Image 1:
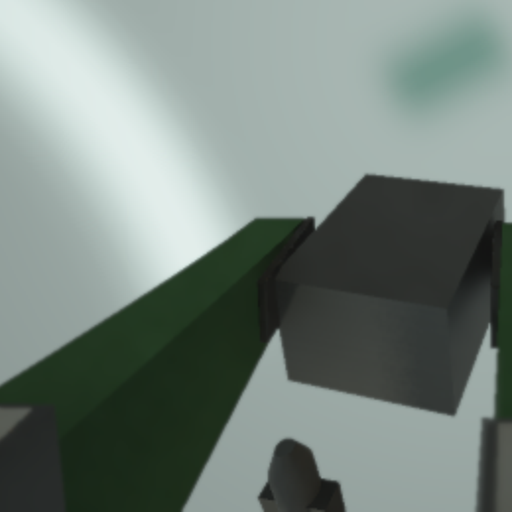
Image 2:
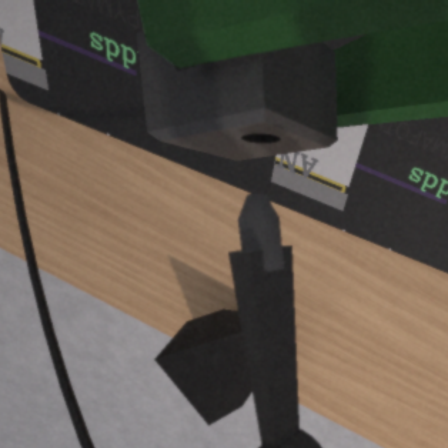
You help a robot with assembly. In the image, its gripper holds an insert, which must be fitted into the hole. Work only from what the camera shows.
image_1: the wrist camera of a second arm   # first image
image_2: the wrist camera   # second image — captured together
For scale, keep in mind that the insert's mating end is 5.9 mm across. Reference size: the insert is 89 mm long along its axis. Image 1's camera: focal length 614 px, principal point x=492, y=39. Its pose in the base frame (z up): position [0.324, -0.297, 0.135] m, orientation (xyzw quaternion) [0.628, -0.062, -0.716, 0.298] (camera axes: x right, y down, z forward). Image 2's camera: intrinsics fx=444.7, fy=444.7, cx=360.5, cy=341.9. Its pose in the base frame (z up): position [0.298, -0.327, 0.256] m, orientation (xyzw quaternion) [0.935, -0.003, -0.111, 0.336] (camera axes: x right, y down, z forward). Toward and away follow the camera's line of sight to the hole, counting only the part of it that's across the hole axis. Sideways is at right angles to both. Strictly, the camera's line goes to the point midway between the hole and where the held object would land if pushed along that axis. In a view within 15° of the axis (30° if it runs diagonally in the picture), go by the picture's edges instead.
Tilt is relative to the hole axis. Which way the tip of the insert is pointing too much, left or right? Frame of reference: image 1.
It points too much to the left.
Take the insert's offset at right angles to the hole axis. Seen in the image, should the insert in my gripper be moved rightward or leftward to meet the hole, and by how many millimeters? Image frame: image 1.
Rightward, 13 mm
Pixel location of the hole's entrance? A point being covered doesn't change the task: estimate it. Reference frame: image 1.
x=381, y=353
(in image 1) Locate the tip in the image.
x=284, y=447
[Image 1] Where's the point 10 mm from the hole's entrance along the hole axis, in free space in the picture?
x=388, y=412
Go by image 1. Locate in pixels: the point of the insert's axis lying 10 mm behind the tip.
x=302, y=502
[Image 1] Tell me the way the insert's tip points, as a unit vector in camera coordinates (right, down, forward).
[-0.14, -0.94, -0.30]
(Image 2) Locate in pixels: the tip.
x=256, y=194
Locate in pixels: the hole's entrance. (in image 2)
x=261, y=138
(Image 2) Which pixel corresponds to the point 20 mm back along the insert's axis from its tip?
x=270, y=330
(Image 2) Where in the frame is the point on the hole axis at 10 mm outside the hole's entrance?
x=265, y=201
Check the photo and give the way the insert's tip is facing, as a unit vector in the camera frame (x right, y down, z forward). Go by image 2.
[-0.04, -0.96, -0.29]
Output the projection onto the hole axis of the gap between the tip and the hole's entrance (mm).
11 mm
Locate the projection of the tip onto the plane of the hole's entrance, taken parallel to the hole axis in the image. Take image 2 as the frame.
x=251, y=113
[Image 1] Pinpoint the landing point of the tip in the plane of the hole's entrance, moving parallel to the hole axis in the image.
x=272, y=382
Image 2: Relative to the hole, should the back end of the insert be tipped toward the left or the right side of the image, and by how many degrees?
Toward the left side, 2.2 degrees
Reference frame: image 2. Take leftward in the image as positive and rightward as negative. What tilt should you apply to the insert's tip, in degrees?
-2.2°
